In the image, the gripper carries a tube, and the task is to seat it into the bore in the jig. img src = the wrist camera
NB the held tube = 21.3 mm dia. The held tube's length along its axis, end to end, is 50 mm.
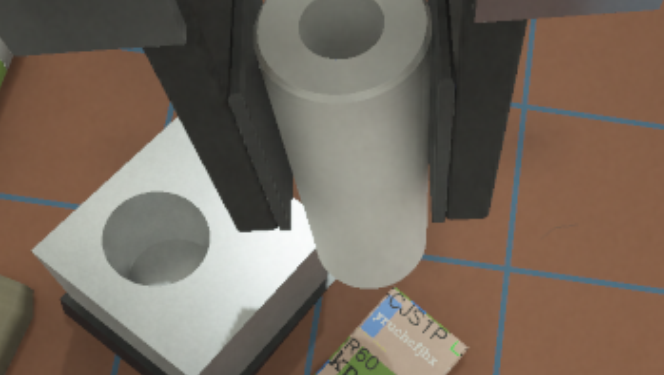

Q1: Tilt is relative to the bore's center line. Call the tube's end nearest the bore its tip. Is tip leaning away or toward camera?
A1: toward
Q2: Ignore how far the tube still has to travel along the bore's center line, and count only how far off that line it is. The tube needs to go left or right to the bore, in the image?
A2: Left
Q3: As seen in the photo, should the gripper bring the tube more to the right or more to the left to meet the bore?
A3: It should bring it more to the left.
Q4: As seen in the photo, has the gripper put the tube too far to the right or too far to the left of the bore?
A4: It has put it too far to the right.
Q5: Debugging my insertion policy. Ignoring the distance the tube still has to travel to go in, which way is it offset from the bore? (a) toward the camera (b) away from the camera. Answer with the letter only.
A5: a
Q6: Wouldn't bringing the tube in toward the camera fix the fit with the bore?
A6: No
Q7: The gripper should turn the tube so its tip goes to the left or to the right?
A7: So the tip goes to the left.
